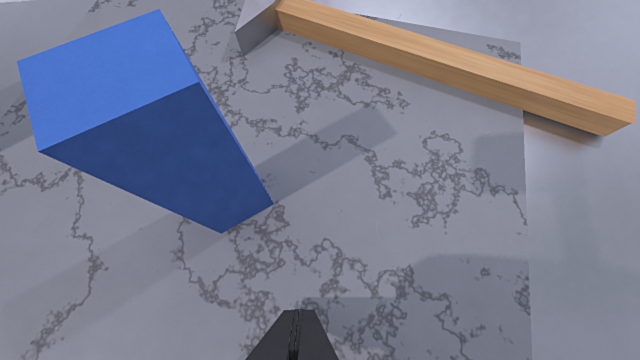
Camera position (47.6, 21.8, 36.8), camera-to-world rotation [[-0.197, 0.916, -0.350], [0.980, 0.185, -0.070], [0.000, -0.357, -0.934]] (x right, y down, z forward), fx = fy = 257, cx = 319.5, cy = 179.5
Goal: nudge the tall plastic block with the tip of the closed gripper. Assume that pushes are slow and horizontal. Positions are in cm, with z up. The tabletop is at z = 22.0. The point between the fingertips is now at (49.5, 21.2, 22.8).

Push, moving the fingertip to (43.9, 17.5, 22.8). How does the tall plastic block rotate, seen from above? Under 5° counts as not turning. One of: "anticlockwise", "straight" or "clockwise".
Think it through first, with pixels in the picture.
The push goes from (299, 317) to (258, 194).
In the picture, it goes mostly up.
The center of mass is at (202, 164). Projected to the push's height, it's at (234, 195).
The push's line passes right of the center of mass.
Pushing up, right of the center of mass, turns it counterclockwise.
Answer: anticlockwise
